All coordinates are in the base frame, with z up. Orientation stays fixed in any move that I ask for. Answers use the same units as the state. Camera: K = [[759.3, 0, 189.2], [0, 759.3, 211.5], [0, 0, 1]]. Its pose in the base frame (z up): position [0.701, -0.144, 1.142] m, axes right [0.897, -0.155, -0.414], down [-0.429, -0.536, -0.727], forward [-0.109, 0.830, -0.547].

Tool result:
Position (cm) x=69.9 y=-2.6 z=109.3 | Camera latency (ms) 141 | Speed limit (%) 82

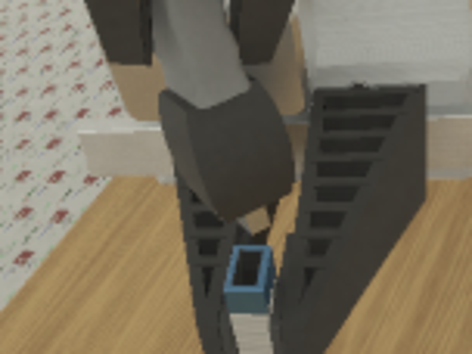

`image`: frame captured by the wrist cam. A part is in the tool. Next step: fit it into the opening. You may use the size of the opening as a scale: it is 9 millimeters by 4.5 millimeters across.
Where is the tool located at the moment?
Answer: x=69.9 y=-2.6 z=109.3
